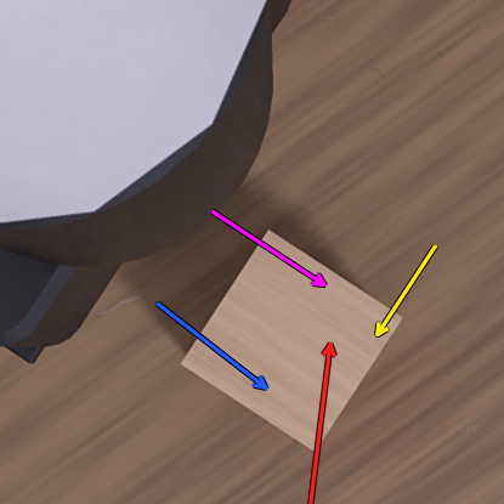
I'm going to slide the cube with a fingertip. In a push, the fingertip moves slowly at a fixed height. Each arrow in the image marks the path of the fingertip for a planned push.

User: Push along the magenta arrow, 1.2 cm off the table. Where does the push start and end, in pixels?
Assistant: From [213, 211] to [324, 284]

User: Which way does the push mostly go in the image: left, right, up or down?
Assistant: right

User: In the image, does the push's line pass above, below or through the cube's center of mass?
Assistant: Above it

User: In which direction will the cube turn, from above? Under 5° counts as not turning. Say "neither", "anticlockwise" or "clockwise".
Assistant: clockwise
